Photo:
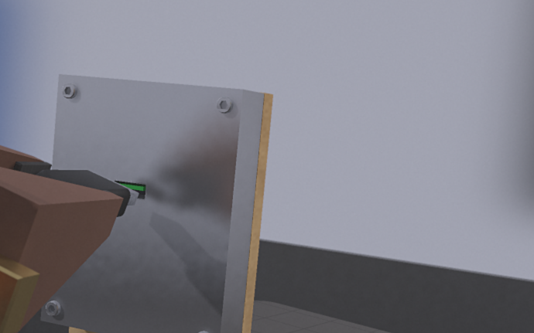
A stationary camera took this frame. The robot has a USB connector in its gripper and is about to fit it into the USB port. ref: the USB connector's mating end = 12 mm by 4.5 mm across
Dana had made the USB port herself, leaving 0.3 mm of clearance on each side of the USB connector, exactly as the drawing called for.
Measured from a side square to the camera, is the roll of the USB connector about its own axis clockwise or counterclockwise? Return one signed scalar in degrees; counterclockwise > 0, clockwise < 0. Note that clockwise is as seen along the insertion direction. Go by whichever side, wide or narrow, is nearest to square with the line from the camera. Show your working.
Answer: Across its leading end, its midline runs from (119, 198) to (123, 185)
Square to the camera, that would run from (122, 199) to (121, 185)
So it's rolled about 26° clockwise
Answer: -26

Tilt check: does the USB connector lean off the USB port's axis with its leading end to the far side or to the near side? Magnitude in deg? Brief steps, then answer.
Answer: If it were straight, the USB connector would be seen about 33° from end-on
It's seen about 28° from end-on
Its back end leans 33 - 28 = 5° to the near side, so its leading end points to the far side
Answer: 5 deg to the far side

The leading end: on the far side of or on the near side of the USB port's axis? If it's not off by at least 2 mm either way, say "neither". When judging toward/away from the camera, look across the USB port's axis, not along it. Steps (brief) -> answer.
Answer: Leading end at (121, 192), USB port at (129, 189)
Gap along the axis ≈ 8.6 mm
Pushed straight in, it lands at (135, 190)
Its miss has a component of 6.3 px to the near side
Scale that way ≈ 2.56 px/mm
Offset = 6.3 / 2.56 = 2.5 mm
Answer: Near side

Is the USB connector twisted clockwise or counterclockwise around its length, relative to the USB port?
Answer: Clockwise
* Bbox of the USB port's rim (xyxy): [113, 180, 146, 199]
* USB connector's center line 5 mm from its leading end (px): (114, 192)
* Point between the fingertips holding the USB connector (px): (72, 195)
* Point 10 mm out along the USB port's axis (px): (112, 191)
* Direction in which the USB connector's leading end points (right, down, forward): [0.26, -0.02, 0.97]
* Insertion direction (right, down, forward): [0.34, -0.04, 0.94]
